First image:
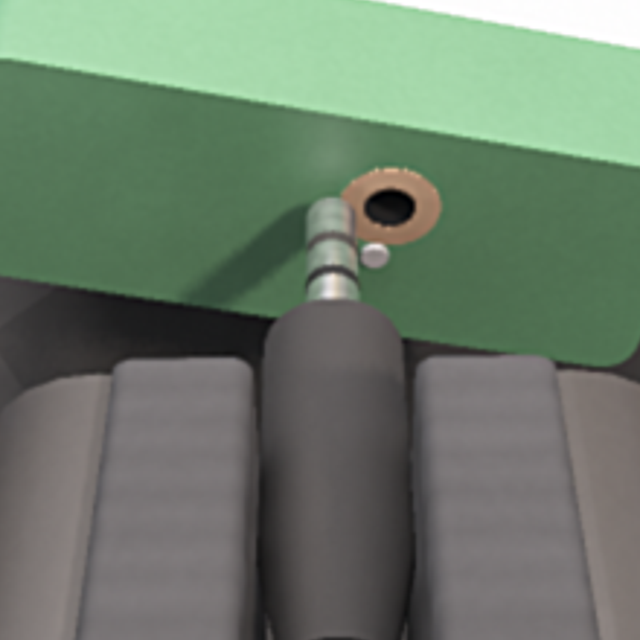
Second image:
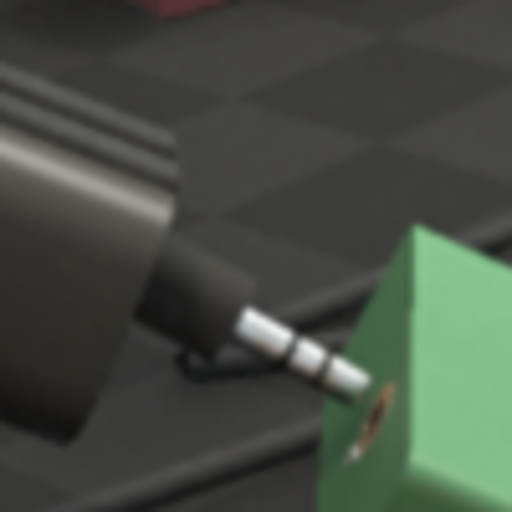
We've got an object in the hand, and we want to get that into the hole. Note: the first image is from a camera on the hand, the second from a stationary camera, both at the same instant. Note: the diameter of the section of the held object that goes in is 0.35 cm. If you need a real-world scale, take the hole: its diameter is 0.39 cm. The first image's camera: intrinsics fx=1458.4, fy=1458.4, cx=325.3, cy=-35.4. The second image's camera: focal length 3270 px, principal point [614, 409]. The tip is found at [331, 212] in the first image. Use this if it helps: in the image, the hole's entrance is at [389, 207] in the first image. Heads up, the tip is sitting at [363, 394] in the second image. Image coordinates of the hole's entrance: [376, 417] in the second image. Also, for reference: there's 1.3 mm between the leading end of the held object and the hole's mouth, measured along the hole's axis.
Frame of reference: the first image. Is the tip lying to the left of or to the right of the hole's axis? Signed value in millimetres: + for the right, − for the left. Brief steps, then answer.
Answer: Tip at [331, 212], hole at [389, 207]
Gap along the axis ≈ 1.3 mm
Pushed straight in, it lands at [331, 200]
Its miss has a component of 58.1 px to the left
Scale that way ≈ 13.82 px/mm
Offset = 58.1 / 13.82 = 4.2 mm
=> -4.2

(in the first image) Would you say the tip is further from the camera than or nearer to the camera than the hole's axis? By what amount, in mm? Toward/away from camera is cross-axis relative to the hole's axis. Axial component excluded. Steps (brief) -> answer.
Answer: The first image: tip at [331, 212], hole at [389, 207]
The second image: tip at [363, 394], hole at [376, 417]
Let g be the gap along the axis, d the offset away from the first image's camera, and s the offset to the right in the first image
s ≈ -4.2 mm
In the first image it looks 0.2 mm out along the axis: 0.68 g + 0.73 d + 0.02 s = 0.2
In the second image it looks 2.0 mm out along the axis: 0.98 g + 0.03 d - 0.18 s = 2.0
Solving: g = 1.3 mm, d = -0.8 mm
=> Nearer, 0.8 mm

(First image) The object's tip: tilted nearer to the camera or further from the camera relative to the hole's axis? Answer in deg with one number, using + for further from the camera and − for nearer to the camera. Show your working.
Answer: If it were straight, the object would be seen about 43° from end-on
It's seen about 38° from end-on
Its back end leans 43 - 38 = 5° nearer to the camera, so its tip points further from the camera
=> 5

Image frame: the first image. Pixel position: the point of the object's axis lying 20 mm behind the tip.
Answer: [334, 422]

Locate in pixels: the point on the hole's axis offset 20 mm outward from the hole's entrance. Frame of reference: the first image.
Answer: [403, 433]

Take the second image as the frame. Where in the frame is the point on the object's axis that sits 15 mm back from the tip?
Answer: [222, 316]

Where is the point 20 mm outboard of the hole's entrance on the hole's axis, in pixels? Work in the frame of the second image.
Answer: [175, 329]

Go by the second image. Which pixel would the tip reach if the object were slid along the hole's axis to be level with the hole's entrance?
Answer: [375, 399]
